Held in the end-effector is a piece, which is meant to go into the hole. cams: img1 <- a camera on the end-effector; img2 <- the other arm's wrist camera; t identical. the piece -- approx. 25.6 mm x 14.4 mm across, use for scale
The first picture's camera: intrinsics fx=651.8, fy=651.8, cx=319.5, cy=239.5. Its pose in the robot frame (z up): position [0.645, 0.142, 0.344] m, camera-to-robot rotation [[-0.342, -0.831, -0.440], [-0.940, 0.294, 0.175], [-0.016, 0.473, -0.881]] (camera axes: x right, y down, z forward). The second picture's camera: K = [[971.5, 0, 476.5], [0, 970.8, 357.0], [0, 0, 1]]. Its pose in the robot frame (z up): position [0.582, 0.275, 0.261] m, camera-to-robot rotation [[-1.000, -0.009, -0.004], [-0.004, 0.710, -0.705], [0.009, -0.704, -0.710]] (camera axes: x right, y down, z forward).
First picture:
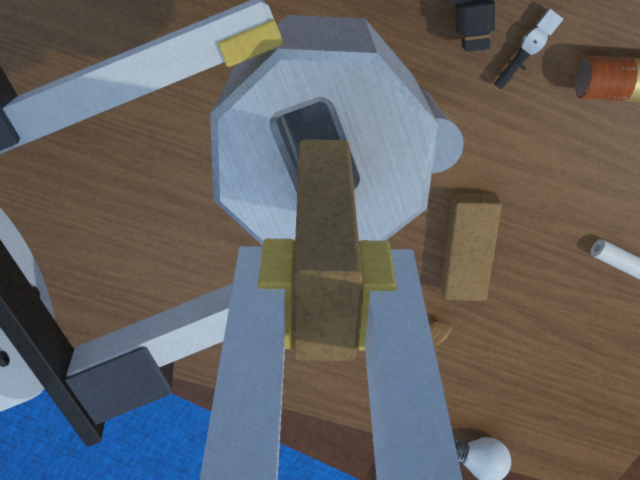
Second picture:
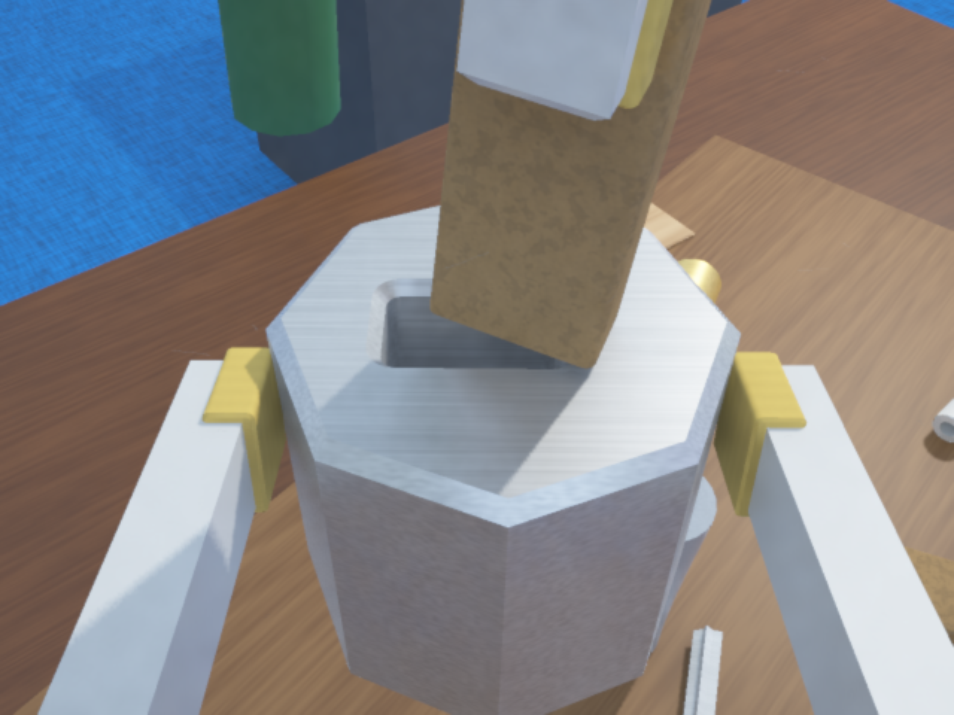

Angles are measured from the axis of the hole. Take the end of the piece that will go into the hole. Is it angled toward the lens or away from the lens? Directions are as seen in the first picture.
Toward the lens

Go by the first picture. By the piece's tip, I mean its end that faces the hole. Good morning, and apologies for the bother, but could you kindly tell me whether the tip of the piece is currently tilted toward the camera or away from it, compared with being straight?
Toward

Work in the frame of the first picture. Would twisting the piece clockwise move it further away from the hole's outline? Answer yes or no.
Yes

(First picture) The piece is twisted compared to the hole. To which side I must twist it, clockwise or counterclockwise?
Counterclockwise

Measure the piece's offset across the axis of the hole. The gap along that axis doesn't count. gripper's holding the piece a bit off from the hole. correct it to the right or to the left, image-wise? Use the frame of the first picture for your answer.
to the left

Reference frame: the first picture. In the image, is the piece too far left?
No

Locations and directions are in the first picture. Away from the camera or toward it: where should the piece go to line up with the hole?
Toward it

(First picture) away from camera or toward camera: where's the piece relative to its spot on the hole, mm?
away from camera, 7.2 mm
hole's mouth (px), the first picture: (315, 152)
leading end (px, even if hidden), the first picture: (323, 178)
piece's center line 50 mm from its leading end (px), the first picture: (325, 280)
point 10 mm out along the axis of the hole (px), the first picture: (315, 165)
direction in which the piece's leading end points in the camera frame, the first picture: [-0.01, -0.56, 0.83]
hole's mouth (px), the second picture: (472, 321)
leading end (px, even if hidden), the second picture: (524, 313)
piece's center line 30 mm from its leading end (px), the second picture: (559, 140)
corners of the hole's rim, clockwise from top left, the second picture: (386, 286), (560, 288), (566, 359), (378, 357)
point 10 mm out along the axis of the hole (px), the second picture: (473, 269)
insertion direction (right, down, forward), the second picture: [-0.01, 0.72, 0.70]
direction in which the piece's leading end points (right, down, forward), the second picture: [-0.11, 0.69, 0.72]
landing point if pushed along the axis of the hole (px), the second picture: (523, 323)
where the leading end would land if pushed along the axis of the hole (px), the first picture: (323, 175)
